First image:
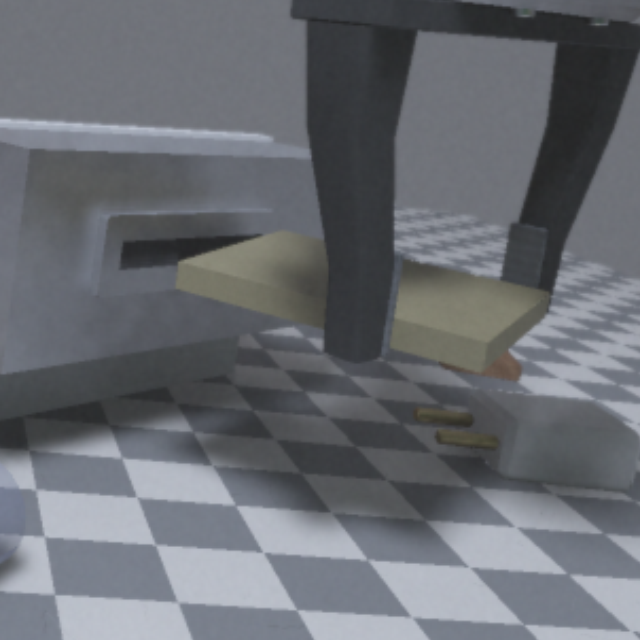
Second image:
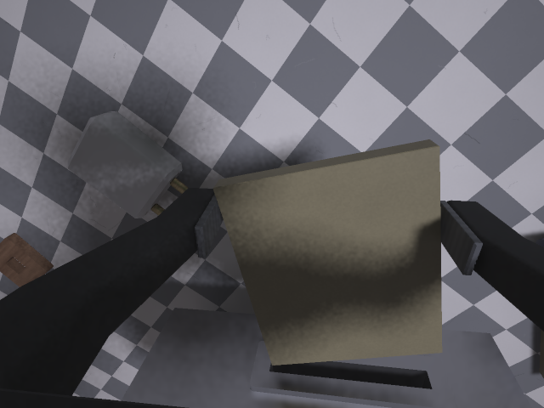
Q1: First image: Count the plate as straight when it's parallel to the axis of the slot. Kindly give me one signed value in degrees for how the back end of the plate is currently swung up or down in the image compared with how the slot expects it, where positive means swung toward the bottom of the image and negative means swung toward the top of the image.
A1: -2°
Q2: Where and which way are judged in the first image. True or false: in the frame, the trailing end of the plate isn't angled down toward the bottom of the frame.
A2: True
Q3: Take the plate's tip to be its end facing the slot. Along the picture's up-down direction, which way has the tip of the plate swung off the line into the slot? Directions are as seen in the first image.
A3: Downward
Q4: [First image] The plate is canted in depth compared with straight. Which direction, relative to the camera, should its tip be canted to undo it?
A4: Away from the camera
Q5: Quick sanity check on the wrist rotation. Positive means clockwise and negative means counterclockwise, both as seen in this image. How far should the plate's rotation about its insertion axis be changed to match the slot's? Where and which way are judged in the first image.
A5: 3°
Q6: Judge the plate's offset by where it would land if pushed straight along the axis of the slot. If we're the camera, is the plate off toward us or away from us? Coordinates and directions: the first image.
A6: toward us
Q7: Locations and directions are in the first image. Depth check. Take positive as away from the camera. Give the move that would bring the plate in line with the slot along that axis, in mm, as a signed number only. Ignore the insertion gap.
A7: +1.2
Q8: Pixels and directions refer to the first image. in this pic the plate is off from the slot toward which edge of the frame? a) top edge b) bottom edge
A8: a
